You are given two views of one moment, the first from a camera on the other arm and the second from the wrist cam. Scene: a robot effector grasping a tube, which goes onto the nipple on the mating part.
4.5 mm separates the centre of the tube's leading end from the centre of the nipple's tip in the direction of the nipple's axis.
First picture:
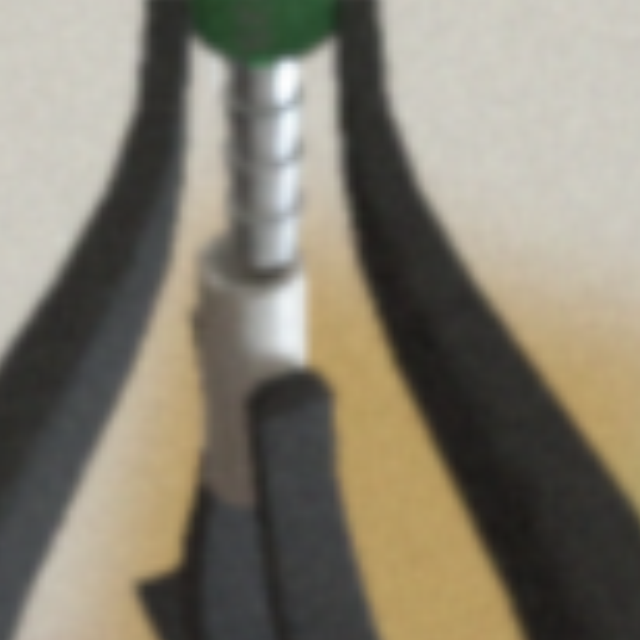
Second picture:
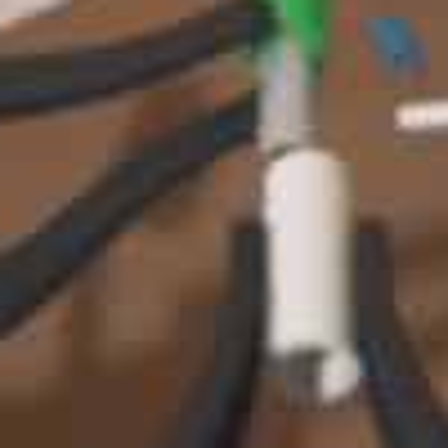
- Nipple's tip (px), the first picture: (263, 246)
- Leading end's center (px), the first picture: (249, 259)
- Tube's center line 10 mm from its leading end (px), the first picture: (250, 323)
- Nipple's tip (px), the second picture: (286, 161)
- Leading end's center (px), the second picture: (308, 182)
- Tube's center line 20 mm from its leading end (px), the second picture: (309, 278)
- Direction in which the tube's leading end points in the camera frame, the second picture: [-0.04, -0.58, 0.81]
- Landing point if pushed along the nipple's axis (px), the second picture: (307, 163)
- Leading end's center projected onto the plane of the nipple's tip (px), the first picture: (249, 229)

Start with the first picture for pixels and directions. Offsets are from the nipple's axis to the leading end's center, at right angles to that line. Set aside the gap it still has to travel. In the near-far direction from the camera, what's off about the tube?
It's too far from the camera.

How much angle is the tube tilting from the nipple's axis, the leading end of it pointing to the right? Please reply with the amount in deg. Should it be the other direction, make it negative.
0.0
